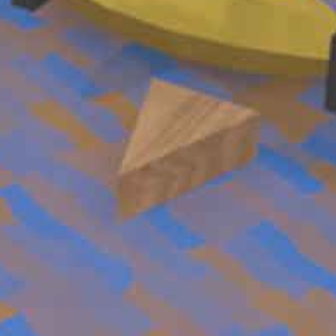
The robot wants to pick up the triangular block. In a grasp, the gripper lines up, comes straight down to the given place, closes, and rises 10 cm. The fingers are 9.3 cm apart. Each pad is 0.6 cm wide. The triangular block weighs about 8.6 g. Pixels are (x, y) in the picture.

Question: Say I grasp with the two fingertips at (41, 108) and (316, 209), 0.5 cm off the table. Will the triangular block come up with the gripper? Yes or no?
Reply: Yes
